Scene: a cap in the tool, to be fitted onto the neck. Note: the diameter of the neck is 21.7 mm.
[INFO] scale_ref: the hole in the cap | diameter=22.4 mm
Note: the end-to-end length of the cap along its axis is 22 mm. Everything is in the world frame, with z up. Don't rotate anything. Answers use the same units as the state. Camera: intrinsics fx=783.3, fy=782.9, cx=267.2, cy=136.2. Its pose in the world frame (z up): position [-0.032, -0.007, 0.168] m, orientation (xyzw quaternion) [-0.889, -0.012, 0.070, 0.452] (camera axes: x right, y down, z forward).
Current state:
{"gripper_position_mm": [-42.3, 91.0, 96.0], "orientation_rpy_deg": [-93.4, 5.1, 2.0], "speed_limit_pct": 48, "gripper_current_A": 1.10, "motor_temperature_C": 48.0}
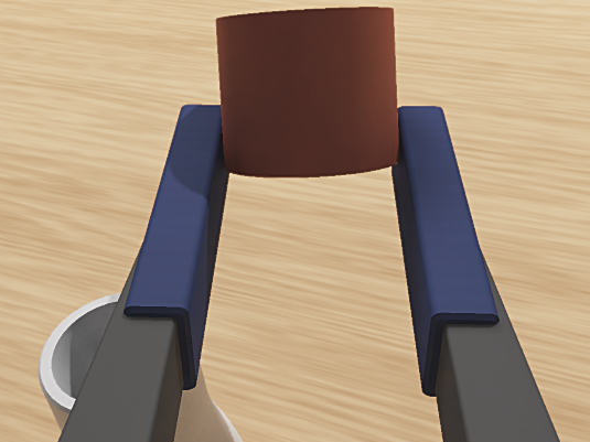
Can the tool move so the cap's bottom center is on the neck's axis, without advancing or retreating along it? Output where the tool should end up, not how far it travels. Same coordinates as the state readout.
[-70.0, 68.7, 96.0]
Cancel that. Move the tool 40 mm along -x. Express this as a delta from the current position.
[-40.0, 0.0, 0.0]
